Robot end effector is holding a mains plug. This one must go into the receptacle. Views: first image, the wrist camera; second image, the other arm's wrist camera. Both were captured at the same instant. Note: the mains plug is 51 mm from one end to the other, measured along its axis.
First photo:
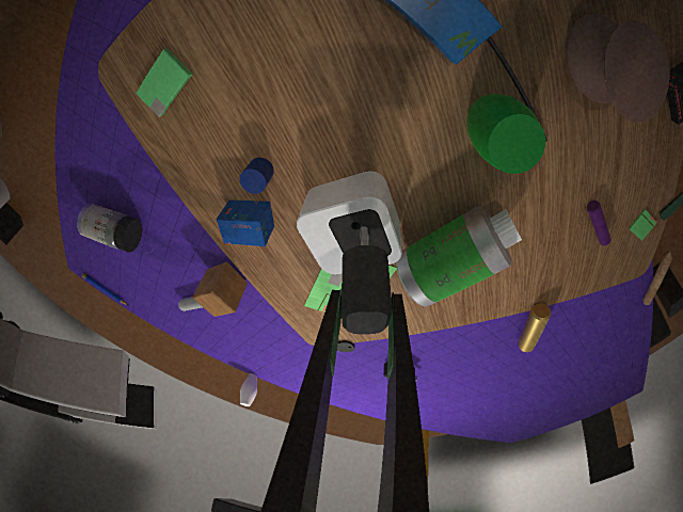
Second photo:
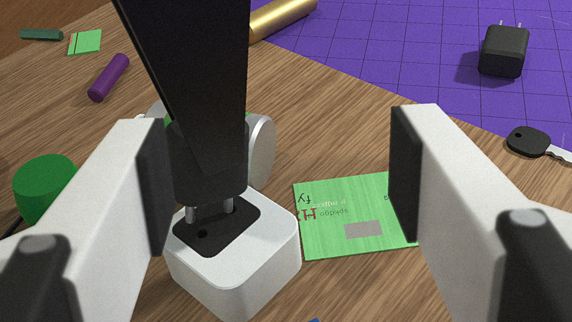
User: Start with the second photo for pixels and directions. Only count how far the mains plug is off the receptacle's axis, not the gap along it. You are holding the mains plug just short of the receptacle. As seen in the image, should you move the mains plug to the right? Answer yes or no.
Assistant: Yes
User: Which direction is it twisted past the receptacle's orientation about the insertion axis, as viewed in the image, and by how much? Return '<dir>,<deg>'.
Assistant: clockwise,20
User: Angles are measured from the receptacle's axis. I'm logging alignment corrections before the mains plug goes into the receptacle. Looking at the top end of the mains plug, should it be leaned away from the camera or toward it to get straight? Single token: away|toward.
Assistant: toward
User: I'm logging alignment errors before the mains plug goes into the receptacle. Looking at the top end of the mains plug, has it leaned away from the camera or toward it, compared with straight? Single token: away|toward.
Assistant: away
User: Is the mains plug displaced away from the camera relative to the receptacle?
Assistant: Yes
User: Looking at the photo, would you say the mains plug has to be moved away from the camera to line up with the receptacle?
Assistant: No
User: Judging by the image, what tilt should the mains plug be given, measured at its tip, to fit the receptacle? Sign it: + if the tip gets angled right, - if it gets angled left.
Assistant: 10°
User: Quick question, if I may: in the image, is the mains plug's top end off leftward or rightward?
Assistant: It is off 10° rightward.
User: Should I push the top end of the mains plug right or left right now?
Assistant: Left
